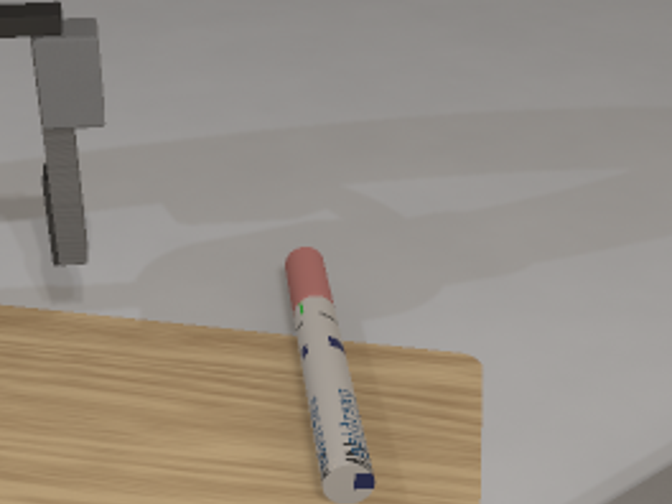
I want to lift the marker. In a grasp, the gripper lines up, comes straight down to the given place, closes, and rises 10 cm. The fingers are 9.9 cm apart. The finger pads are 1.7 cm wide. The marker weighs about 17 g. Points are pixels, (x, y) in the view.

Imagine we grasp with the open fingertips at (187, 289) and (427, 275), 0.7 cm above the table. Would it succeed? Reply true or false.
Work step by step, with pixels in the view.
Way in: clear.
The fingers overlap it by 1.0 cm from their tips.
Width at the pads: 1.6 cm
Once gripped, the pads press on it head-on.
Weight: about 17 g
Center of mass: (323, 356), 5.7 cm horizontally from the middle of where it's gripped
The pads can hold that.
Answer: true
